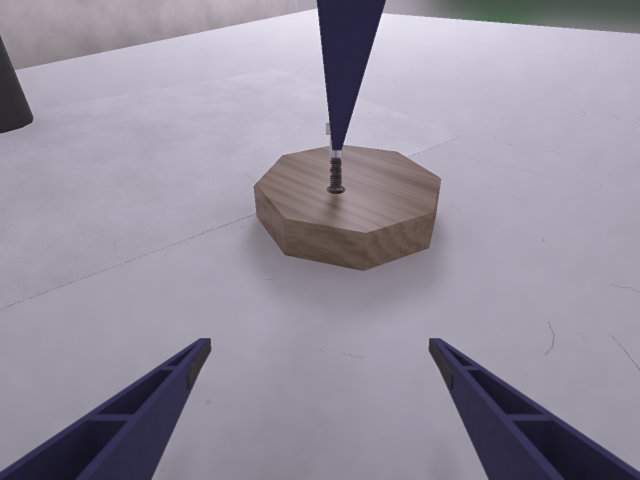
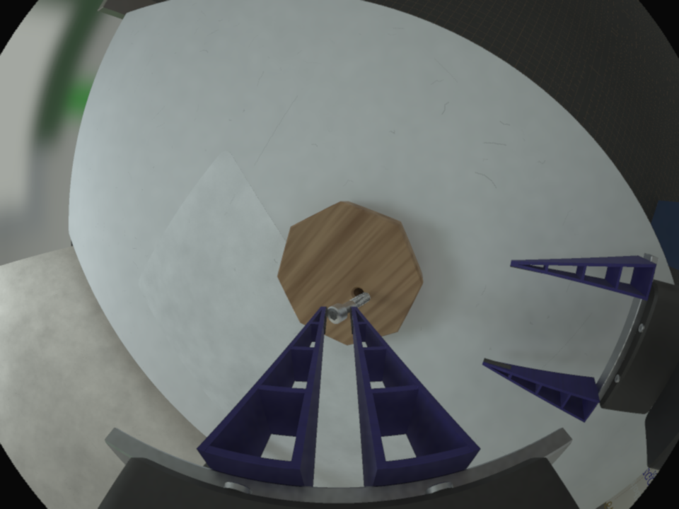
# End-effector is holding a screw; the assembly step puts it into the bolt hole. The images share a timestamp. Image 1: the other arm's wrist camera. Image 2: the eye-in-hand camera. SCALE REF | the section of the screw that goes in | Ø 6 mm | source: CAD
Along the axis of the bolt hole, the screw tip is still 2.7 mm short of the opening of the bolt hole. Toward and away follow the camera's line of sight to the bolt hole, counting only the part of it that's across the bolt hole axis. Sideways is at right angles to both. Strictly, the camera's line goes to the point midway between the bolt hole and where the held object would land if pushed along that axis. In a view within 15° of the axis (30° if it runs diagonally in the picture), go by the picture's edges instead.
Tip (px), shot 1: [335, 189]
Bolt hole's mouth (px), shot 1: [335, 189]
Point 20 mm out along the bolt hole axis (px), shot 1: [337, 149]
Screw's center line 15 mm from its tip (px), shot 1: [335, 156]
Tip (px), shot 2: [366, 297]
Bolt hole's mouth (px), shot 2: [358, 293]
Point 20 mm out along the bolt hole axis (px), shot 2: [350, 307]
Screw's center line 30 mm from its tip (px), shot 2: [333, 315]
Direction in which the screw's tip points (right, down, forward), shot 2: [0.62, -0.16, 0.76]
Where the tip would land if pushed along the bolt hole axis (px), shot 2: [367, 295]
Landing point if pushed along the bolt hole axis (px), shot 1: [335, 195]
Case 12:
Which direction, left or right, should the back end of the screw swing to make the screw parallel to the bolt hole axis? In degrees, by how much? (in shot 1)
Right, 2°
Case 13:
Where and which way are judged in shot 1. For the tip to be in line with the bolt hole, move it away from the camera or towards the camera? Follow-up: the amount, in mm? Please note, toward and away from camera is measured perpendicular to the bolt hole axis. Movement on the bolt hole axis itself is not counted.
Away, 5.3 mm
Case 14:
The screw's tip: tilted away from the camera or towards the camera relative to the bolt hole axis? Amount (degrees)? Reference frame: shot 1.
Towards, 22°
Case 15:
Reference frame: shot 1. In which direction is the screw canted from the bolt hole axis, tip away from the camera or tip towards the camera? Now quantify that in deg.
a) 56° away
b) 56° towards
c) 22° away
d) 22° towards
d
